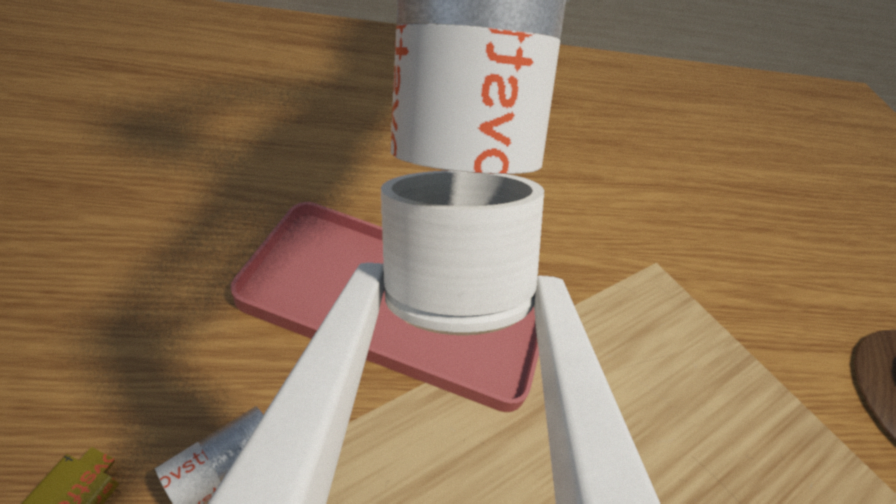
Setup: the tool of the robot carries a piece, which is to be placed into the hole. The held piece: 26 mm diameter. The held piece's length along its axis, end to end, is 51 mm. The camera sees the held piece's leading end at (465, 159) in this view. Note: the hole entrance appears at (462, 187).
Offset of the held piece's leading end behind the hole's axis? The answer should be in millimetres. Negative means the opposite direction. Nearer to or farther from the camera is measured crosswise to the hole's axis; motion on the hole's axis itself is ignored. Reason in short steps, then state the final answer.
Tip at (465, 159), hole at (462, 187)
Gap along the axis ≈ 6.4 mm
Pushed straight in, it lands at (464, 195)
Its miss has a component of 8.4 px toward the viewer
Scale that way ≈ 1.35 px/mm
Offset = 8.4 / 1.35 = 6.2 mm
Final answer: -6.2
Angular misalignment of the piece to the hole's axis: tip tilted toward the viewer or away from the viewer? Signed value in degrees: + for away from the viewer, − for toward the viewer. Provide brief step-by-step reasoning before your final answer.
If it were straight, the piece would be seen about 79° from end-on
It's seen about 81° from end-on
Its back end leans 81 - 79 = 2° away from the viewer, so its tip points toward the viewer
Final answer: -2
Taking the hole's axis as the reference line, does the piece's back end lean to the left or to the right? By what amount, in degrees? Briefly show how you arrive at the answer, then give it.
Tip at (465, 159)
20 mm back along its center line: (477, 34)
If it were straight, that would be at (468, 34)
The difference has a component of 9.2 px to the right
At about 6.28 px/mm, that's 9.2 / 6.28 = 1.5 mm
Its back end leans asin(1.5 / 20) = 4° that way, so its tip points to the left
Final answer: Right, 4°
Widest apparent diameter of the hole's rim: 141 px
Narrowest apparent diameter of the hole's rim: 34 px
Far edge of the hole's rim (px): (462, 172)
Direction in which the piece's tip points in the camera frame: [-0.09, 0.94, 0.33]
